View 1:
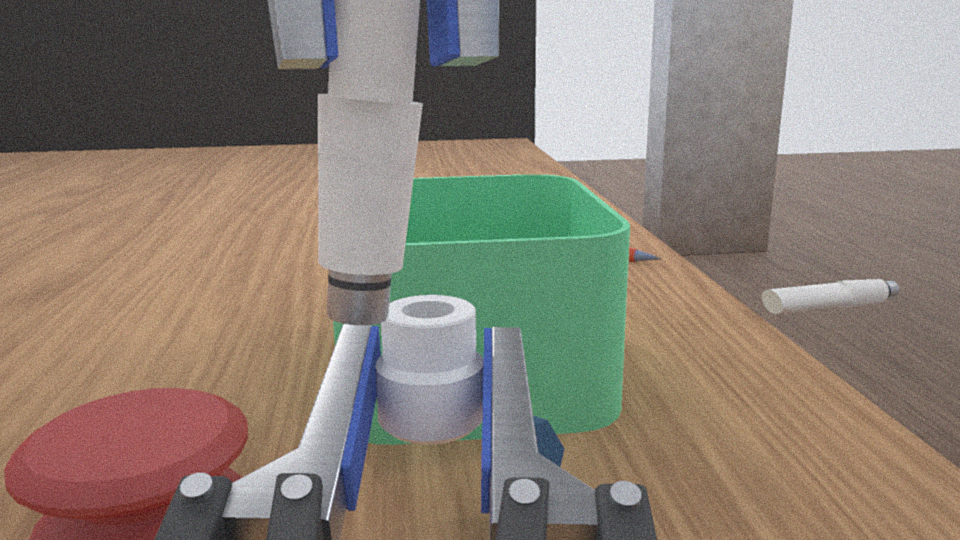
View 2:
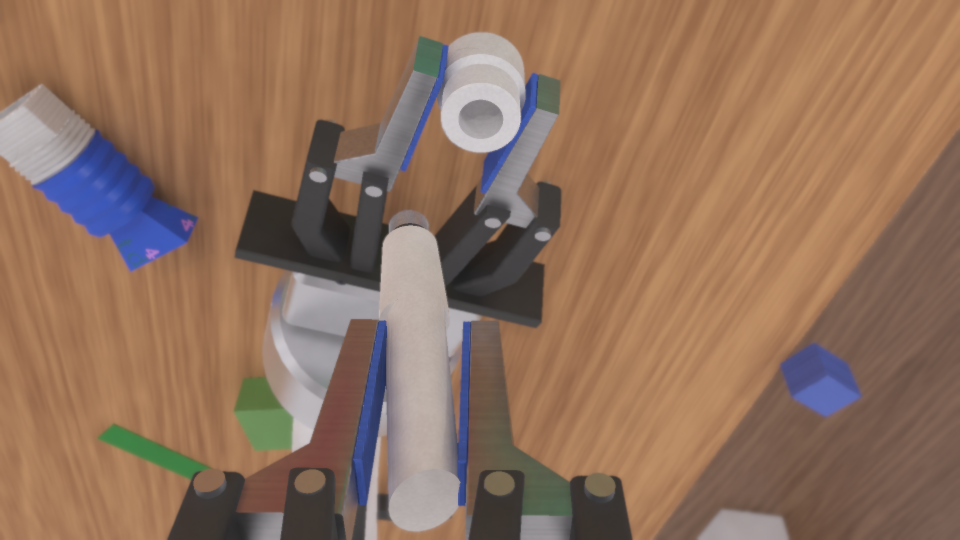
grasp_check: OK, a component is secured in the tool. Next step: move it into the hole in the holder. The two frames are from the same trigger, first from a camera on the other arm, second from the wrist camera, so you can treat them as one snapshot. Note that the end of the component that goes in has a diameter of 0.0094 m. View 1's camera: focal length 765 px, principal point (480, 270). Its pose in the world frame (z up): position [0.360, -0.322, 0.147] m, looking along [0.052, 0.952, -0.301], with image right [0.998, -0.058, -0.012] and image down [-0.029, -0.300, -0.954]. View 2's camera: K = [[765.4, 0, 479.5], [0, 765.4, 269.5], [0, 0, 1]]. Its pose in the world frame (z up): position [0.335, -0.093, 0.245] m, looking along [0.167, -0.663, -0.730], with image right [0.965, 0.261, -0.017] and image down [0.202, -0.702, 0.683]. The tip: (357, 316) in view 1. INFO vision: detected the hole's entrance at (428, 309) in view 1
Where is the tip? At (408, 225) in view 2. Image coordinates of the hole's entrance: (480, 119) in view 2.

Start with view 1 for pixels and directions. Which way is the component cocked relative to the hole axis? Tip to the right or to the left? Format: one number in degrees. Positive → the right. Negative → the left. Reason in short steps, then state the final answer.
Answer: Tip at (357, 316)
30 mm back along its center line: (369, 117)
If it were straight, that would be at (346, 117)
The difference has a component of 23.2 px to the right
At about 7.06 px/mm, that's 23.2 / 7.06 = 3.3 mm
Its rear end leans asin(3.3 / 30) = 6° that way, so its tip points to the left
So: -6
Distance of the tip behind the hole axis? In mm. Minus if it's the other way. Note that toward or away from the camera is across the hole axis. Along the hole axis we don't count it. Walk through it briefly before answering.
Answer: View 1: tip at (357, 316), hole at (428, 309)
View 2: tip at (408, 225), hole at (480, 119)
Let g be the gap along the axis, d the offset away from view 1's camera, and s the offset to the right in view 1
s ≈ -12.0 mm
In view 1 it looks -0.7 mm out along the axis: 0.94 g + 0.33 d + 0.01 s = -0.7
In view 2 it looks 24.9 mm out along the axis: 0.51 g - 0.84 d + 0.17 s = 24.9
Solving: g = 8.8 mm, d = -26.7 mm
So: -26.7
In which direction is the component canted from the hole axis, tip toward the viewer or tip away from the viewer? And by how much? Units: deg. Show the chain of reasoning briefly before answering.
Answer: If it were straight, the component would be seen about 71° from end-on
It's seen about 72° from end-on
Its rear end leans 72 - 71 = 1° away from the viewer, so its tip points toward the viewer
So: 1 degree toward
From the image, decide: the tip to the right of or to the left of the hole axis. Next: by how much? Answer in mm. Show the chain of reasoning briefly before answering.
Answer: Tip at (357, 316), hole at (428, 309)
Gap along the axis ≈ 8.7 mm
Pushed straight in, it lands at (360, 368)
Its miss has a component of 69.3 px to the left
Scale that way ≈ 5.79 px/mm
Offset = 69.3 / 5.79 = 12.0 mm
So: 12.0 mm left
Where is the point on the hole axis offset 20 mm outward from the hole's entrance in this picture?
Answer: (425, 206)
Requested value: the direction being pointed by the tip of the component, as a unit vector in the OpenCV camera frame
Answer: [-0.10, 0.97, 0.23]
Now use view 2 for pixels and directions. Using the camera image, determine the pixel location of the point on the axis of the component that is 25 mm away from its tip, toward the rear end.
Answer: (413, 296)
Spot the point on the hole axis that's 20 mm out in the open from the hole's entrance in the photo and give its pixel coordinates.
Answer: (480, 170)
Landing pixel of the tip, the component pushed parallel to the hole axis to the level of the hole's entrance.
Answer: (411, 203)
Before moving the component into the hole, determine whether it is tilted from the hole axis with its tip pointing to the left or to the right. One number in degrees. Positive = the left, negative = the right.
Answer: 6
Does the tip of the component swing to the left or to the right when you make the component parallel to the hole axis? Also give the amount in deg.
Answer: 6 degrees right
